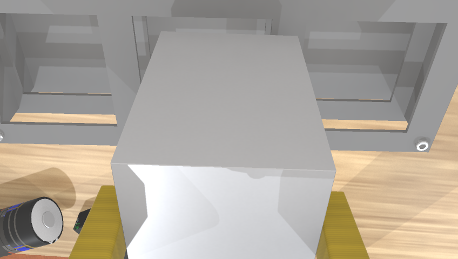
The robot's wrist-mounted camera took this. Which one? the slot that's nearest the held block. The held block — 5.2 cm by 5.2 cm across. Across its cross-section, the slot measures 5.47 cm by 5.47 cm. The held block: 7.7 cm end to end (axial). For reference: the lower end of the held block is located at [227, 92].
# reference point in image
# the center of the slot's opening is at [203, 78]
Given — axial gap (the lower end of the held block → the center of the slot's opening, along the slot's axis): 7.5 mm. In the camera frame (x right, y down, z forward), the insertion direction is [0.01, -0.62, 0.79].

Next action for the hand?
Tilt the held block's rear end 2° farther from the camera, pivoting on its leading end. Move the held block 10.6 mm left and 1.3 mm closer to the camera. Then slide it straight in.
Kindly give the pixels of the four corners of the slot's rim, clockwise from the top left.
[131, 15], [272, 19], [262, 129], [146, 127]
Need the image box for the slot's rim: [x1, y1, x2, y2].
[131, 15, 272, 129]
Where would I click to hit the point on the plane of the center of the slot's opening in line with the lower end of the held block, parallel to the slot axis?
[227, 82]
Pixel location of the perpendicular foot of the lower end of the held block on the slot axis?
[202, 87]
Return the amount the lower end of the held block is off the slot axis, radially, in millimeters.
10.7 mm
